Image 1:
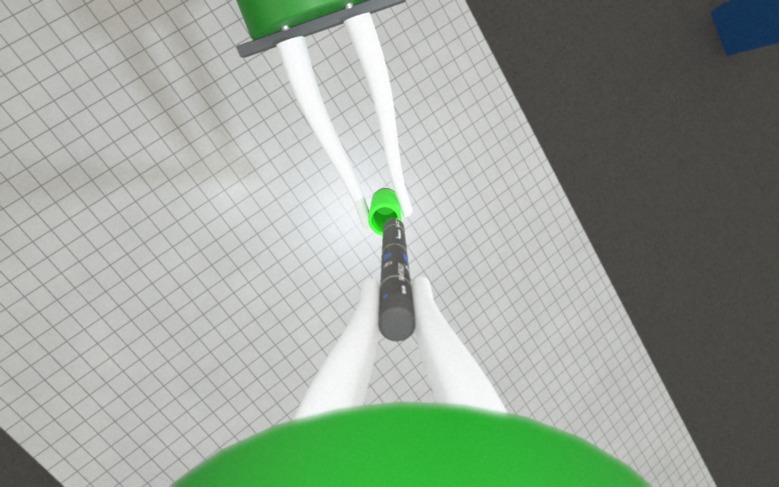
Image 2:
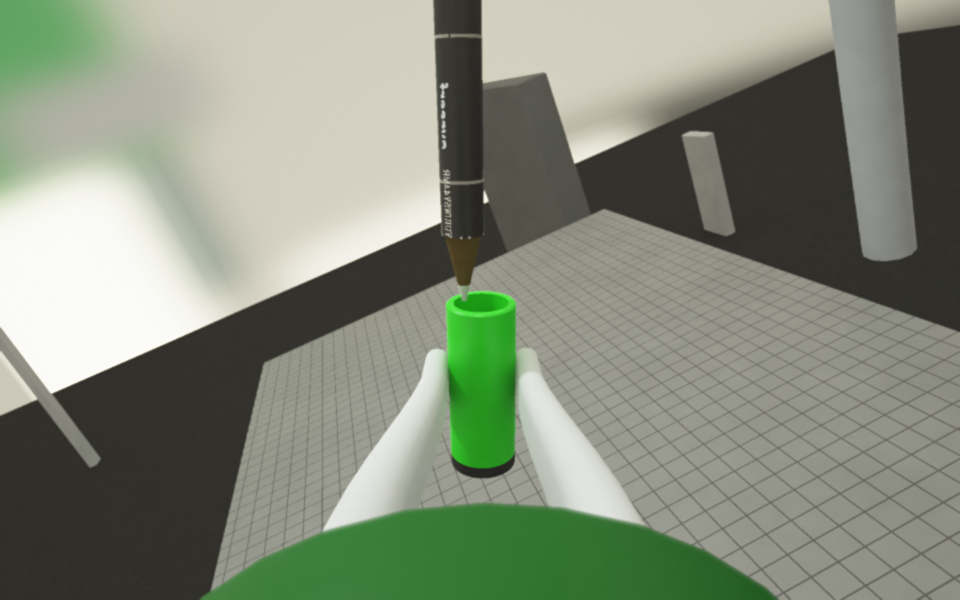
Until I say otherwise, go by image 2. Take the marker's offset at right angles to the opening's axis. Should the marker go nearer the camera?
Yes
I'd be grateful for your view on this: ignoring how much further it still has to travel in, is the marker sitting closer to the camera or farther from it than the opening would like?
farther
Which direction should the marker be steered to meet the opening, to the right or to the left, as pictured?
It should be steered to the right.
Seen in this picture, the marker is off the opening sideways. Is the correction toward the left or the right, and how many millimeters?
Toward the right, 4.5 mm
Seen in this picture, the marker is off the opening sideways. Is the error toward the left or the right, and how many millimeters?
Toward the left, 4.5 mm
